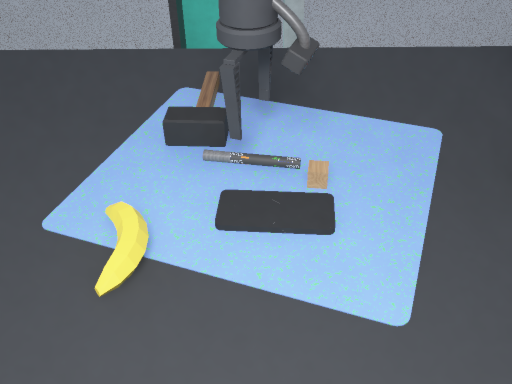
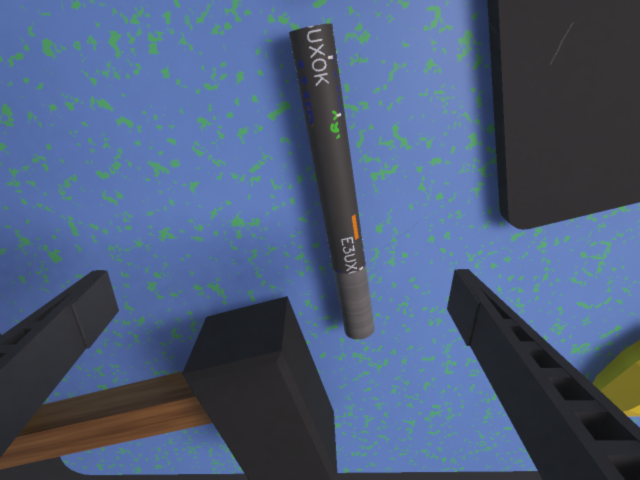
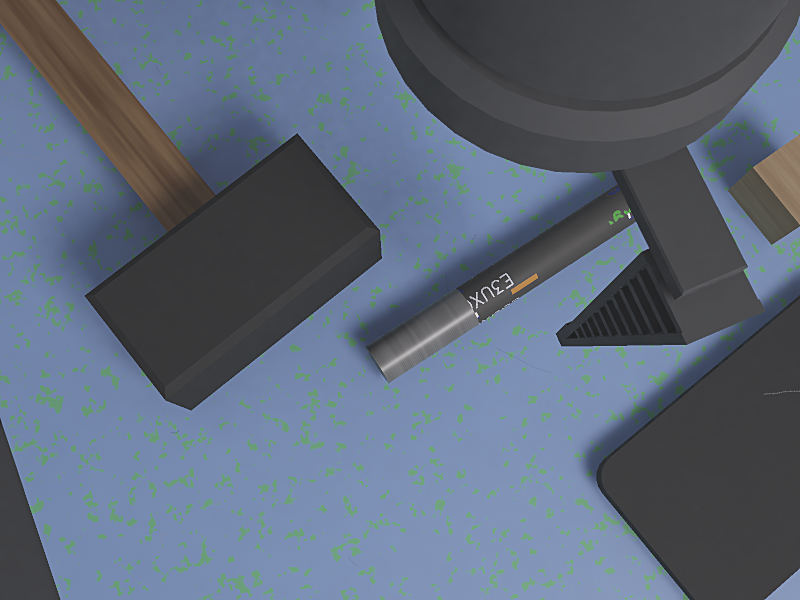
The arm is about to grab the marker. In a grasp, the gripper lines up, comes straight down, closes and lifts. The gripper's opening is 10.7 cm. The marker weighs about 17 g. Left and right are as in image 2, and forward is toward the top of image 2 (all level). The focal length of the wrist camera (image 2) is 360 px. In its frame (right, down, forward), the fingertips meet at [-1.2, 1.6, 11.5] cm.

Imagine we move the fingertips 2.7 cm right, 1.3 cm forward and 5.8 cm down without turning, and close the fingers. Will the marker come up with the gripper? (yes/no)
yes
